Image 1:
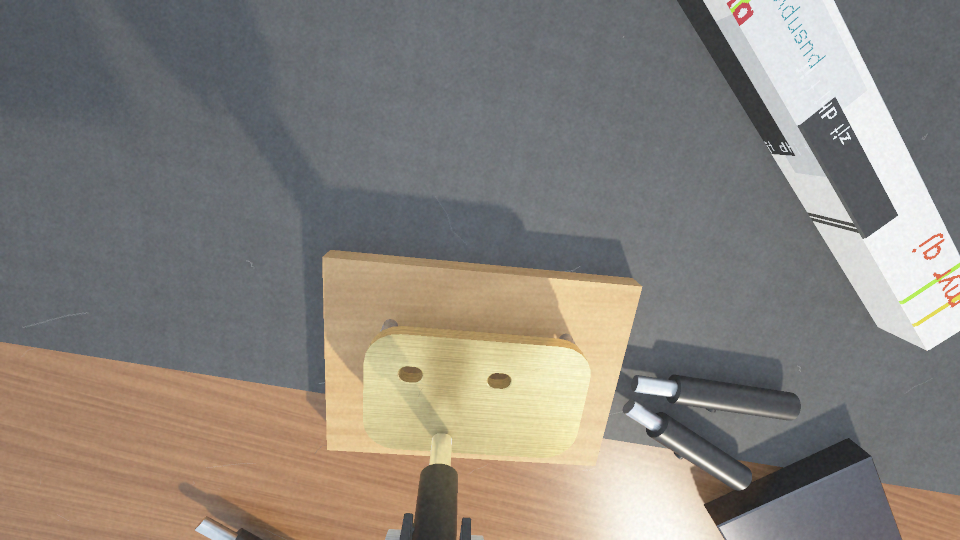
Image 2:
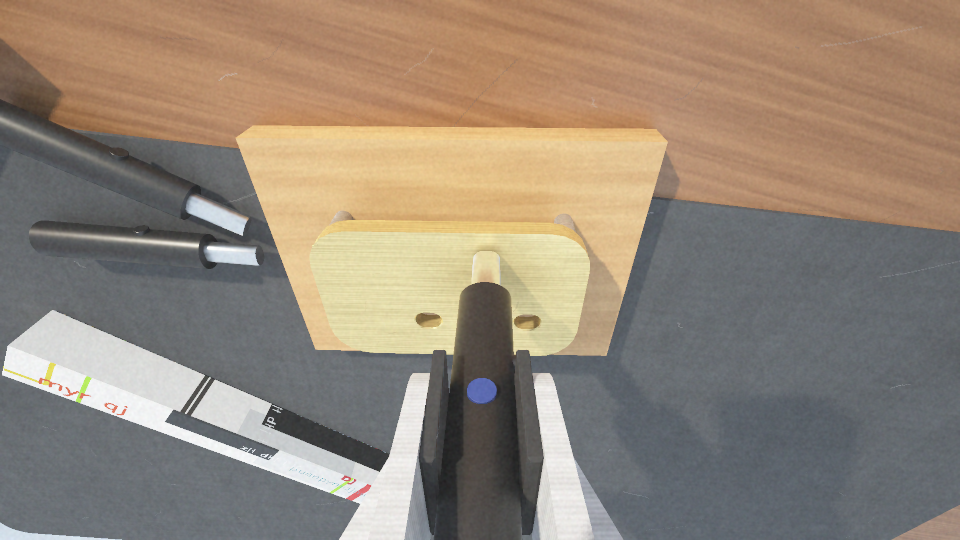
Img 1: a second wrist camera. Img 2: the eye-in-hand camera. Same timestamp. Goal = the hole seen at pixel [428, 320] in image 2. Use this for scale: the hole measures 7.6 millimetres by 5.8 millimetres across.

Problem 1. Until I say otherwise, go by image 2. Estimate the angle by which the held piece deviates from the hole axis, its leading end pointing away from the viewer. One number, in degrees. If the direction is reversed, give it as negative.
0.5

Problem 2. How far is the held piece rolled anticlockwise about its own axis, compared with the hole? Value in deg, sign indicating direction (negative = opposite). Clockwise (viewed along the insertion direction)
0.0

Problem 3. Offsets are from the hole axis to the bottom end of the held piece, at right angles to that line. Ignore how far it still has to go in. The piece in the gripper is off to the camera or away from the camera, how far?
To the camera, 25.2 mm.

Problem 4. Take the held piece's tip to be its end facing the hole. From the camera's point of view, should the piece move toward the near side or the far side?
Toward the far side.
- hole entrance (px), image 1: (499, 381)
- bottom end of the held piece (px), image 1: (442, 439)
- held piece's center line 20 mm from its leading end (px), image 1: (438, 488)
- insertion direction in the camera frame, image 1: [-0.04, -0.34, 0.94]
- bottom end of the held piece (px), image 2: (486, 258)
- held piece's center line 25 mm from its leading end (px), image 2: (484, 330)
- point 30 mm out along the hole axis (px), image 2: (411, 412)
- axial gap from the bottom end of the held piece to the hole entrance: 1.2 mm
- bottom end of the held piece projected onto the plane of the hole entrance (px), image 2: (486, 255)
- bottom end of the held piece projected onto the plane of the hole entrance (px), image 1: (442, 436)
